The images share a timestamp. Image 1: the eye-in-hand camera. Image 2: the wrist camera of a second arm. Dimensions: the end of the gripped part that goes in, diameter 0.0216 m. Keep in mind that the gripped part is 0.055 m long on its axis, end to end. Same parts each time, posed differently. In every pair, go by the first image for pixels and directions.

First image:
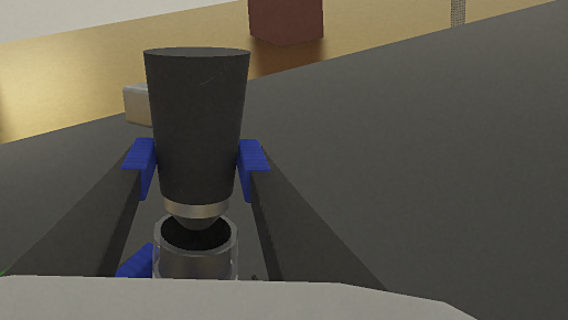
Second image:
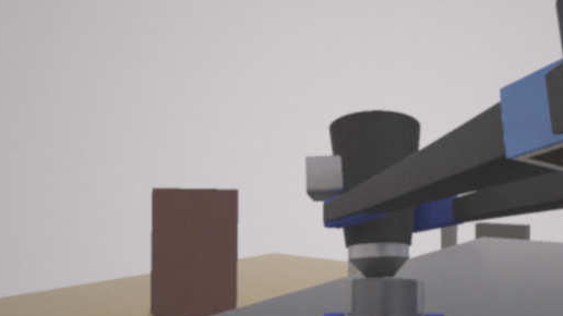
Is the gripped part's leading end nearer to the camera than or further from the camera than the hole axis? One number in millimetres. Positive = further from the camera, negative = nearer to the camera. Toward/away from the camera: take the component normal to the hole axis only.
3.3
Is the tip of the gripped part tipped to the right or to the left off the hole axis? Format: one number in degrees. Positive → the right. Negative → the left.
1
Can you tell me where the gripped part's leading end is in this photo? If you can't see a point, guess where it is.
(196, 222)
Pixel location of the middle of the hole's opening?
(195, 229)
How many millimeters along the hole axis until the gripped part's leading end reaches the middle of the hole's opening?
0.4 mm

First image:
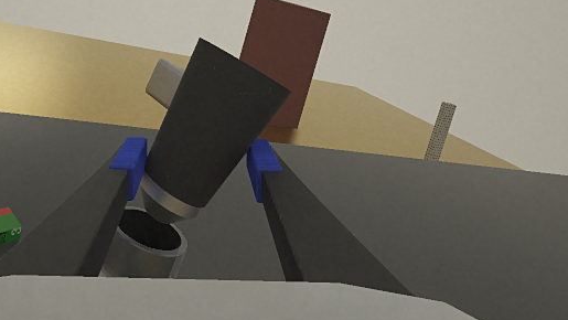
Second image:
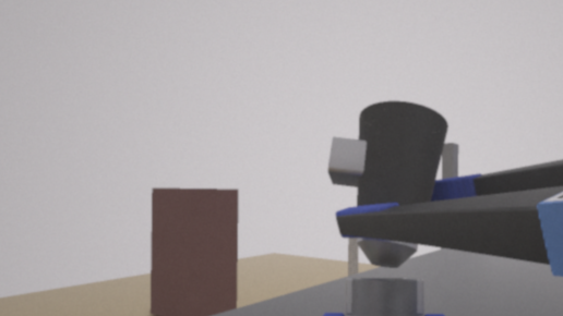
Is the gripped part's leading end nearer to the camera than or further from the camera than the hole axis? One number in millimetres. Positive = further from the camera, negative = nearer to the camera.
1.7
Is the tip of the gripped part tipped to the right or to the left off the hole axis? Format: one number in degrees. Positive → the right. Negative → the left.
-9
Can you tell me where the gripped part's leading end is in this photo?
(157, 213)
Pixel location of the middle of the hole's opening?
(148, 228)
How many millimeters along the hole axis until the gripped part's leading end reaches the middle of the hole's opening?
4.5 mm

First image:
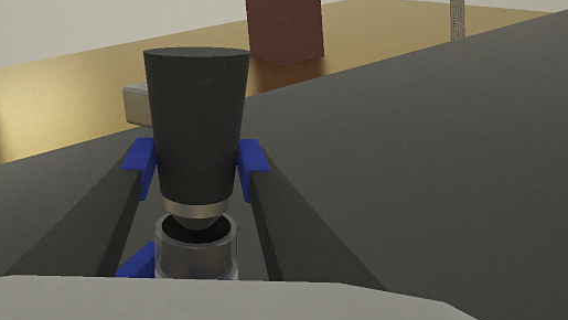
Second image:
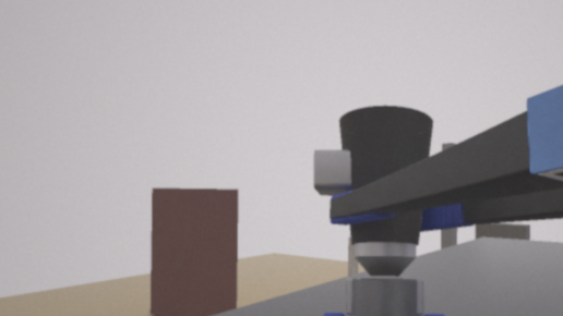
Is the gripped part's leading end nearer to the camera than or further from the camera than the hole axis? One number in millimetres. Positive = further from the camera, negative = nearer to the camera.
0.0
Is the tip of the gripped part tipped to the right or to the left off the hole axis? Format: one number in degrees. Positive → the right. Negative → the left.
0
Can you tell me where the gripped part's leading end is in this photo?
(196, 222)
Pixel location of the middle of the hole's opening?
(196, 224)
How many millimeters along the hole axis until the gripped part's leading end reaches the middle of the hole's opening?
0.8 mm
